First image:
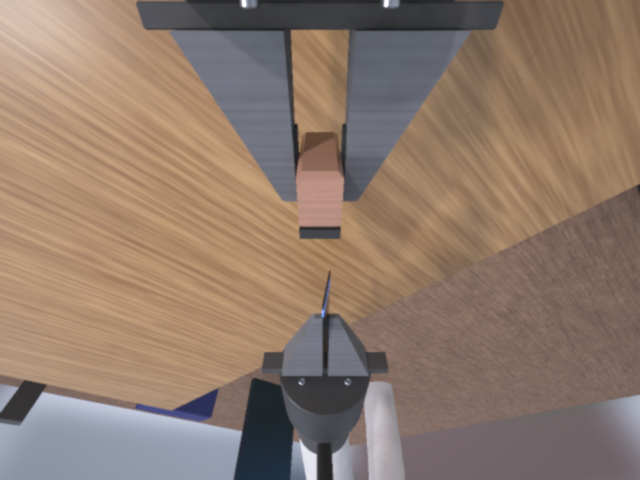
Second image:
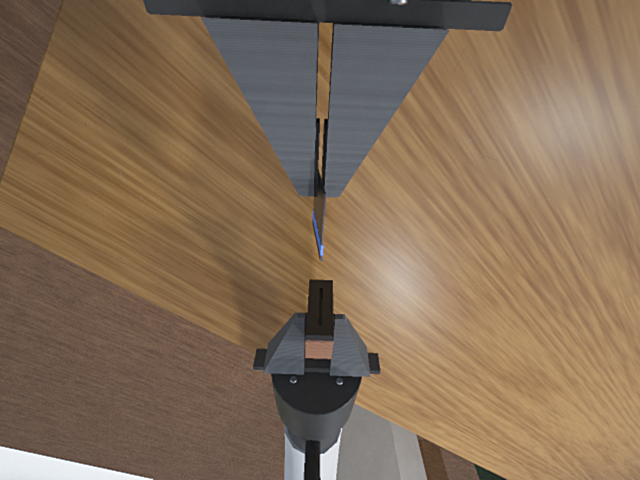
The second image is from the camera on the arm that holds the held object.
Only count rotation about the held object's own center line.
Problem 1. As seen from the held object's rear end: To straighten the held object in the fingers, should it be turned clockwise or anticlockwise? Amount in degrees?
clockwise, 10°
